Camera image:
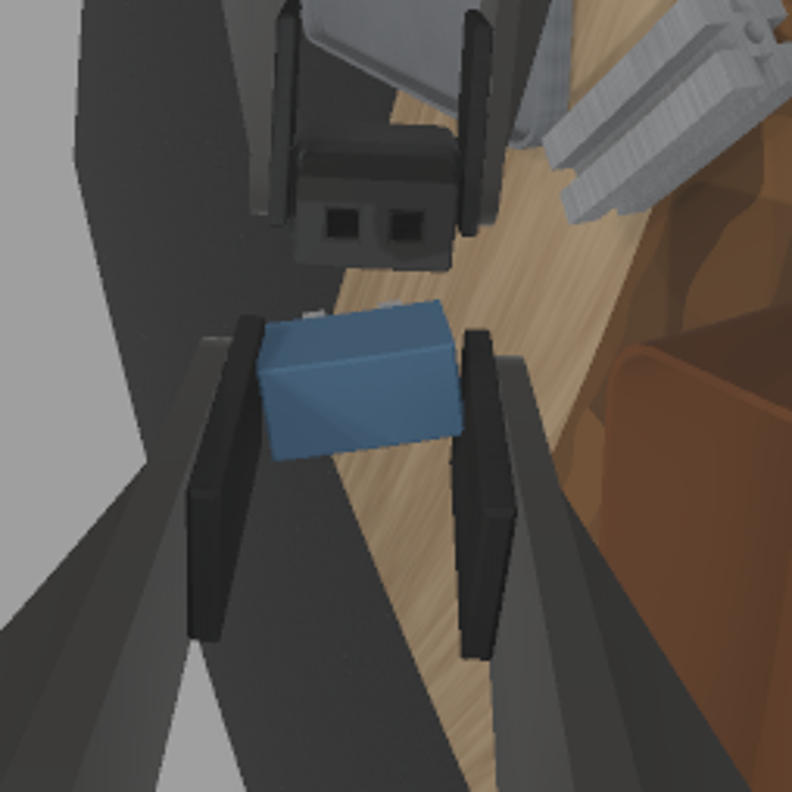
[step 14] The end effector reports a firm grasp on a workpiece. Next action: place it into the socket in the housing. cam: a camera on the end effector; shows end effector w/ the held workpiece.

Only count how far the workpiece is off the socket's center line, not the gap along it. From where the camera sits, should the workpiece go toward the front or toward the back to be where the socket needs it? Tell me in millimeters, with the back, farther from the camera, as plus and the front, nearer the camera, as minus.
-1.5 mm

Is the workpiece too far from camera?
Yes

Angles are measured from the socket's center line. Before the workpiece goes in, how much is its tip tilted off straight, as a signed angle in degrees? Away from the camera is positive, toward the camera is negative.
+4°

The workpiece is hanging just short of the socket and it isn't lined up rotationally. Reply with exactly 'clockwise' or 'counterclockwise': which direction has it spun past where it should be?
counterclockwise

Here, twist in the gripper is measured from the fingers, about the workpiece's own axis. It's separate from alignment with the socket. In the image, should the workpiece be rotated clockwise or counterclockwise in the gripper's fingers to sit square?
clockwise

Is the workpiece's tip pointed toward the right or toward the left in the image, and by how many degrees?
Toward the left, 3°

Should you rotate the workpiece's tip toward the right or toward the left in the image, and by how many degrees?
Toward the right, 3°

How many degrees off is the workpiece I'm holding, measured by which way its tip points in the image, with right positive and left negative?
-3°

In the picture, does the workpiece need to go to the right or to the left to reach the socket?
It needs to go to the right.
